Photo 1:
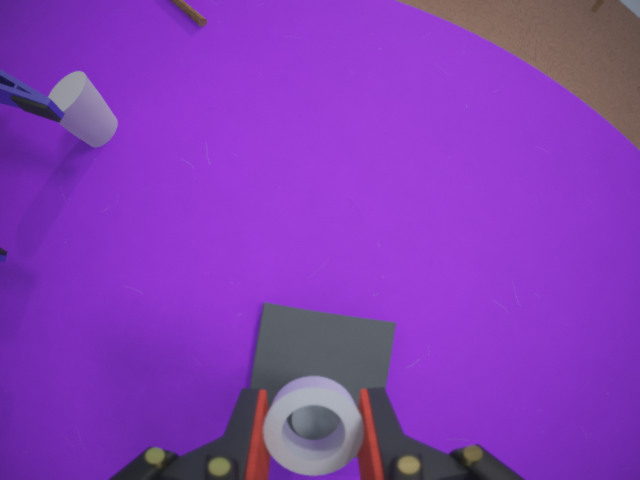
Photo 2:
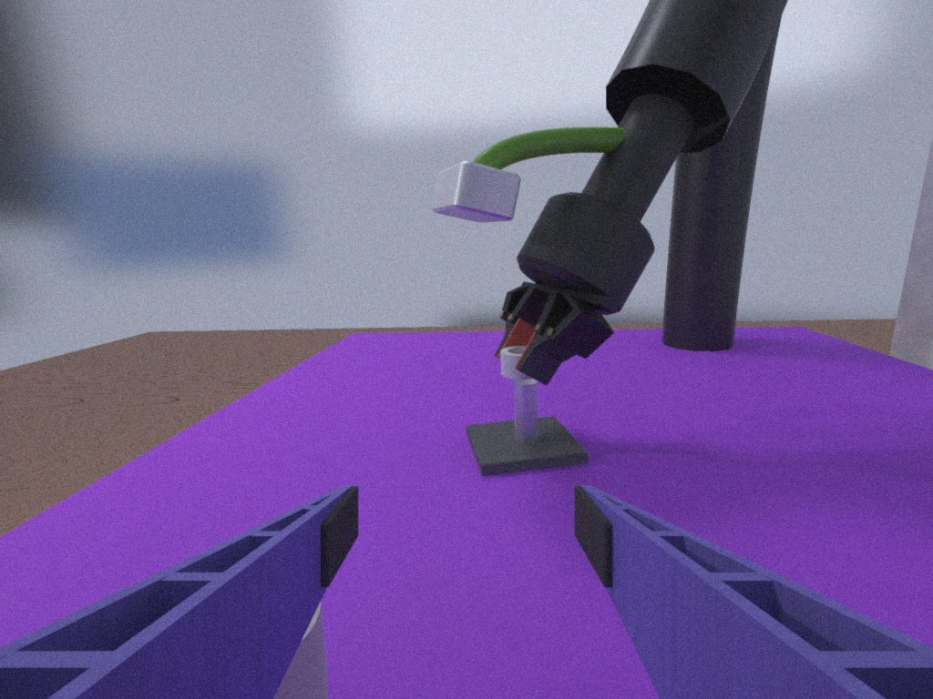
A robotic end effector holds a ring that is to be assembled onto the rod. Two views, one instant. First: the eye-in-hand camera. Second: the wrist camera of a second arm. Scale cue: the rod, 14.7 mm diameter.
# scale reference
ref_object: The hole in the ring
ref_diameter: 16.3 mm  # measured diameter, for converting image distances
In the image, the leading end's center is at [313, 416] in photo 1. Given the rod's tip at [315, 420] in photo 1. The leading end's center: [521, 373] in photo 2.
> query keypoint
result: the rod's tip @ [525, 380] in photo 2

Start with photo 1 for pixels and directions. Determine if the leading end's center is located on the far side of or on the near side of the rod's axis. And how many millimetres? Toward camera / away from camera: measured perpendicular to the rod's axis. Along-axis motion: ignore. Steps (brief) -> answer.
Photo 1: leading end at [313, 416], rod at [315, 420]
Photo 2: leading end at [521, 373], rod at [525, 380]
Let g be the gap along the axis, d the offset away from photo 1's camera, and s the offset to the right in photo 1
s ≈ -0.5 mm
In photo 1 it looks -1.3 mm out along the axis: 0.33 g + 0.94 d + 0.01 s = -1.3
In photo 2 it looks 4.7 mm out along the axis: 0.95 g + 0.14 d + 0.28 s = 4.7
Solving: g = 5.6 mm, d = -3.3 mm
Answer: 3.3 mm to the near side
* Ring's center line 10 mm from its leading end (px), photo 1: [313, 427]
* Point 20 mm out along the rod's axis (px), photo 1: [315, 444]
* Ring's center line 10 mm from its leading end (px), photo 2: [521, 358]
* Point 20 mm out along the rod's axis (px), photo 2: [525, 351]
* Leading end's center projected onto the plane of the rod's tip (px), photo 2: [521, 381]
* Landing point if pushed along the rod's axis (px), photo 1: [313, 410]
